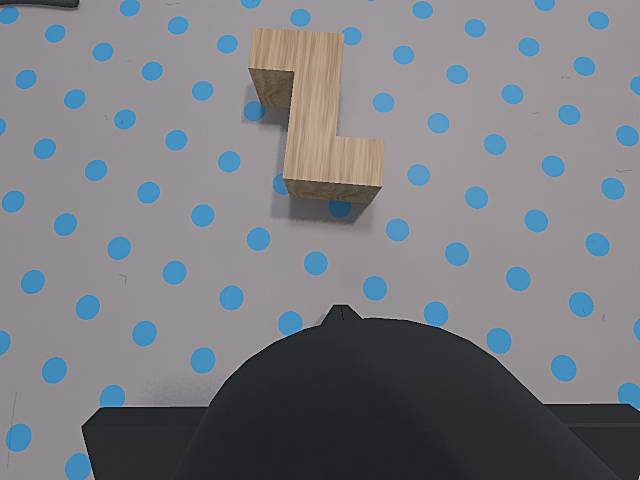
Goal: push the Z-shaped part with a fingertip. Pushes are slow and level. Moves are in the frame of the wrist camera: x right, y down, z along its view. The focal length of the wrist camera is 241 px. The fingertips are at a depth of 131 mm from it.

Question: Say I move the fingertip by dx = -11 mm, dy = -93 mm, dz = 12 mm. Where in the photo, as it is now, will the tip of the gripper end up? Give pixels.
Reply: (320, 147)

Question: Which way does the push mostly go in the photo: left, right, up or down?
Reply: up

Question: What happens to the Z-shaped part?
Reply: It slides along with almost no turn.

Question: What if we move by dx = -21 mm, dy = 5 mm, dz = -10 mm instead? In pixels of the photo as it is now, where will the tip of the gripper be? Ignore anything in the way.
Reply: (300, 324)
